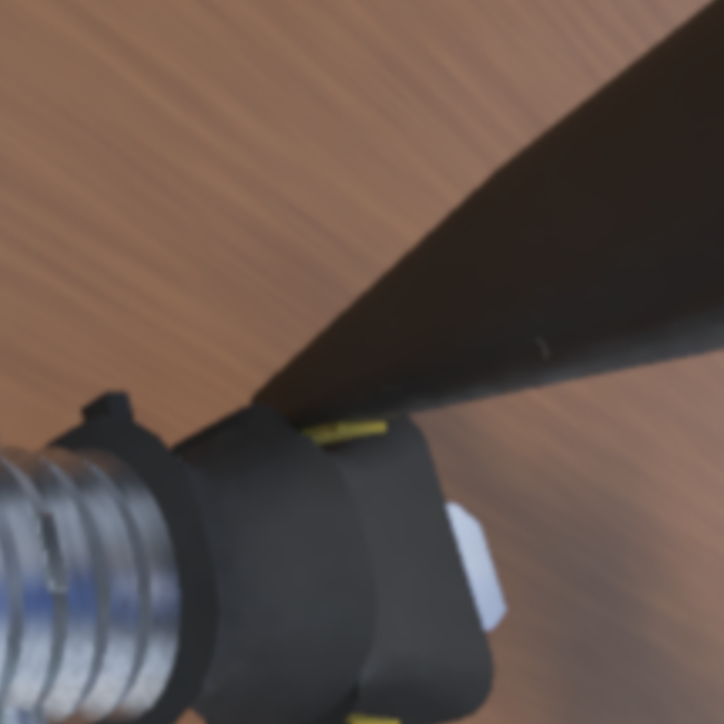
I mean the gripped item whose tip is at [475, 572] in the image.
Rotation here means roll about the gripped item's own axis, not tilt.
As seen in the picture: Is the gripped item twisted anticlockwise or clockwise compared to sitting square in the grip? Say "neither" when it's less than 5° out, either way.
anticlockwise
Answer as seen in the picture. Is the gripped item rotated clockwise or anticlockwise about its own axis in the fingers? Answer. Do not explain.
anticlockwise
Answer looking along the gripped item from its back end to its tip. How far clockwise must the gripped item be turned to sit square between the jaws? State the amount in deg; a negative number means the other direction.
16
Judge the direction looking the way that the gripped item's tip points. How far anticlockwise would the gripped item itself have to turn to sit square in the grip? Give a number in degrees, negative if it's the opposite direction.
-16
